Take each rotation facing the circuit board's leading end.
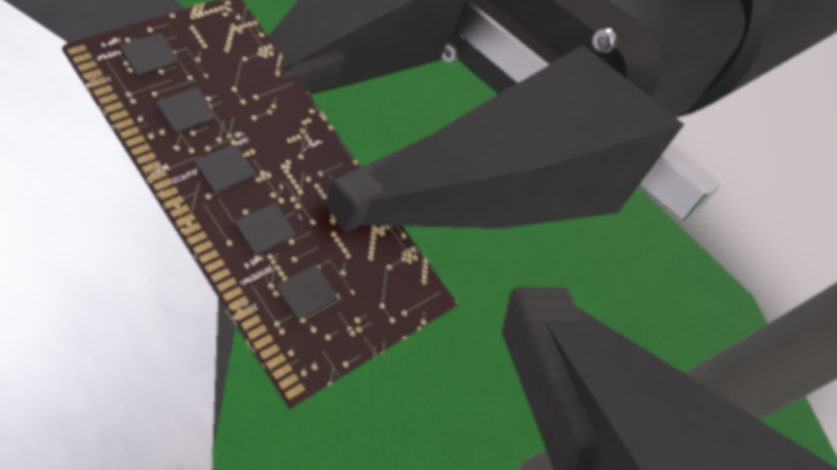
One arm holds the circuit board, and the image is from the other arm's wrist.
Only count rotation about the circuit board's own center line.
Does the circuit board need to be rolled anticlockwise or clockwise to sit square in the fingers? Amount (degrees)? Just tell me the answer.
anticlockwise, 14°

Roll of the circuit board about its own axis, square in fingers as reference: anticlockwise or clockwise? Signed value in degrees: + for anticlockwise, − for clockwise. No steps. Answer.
-14
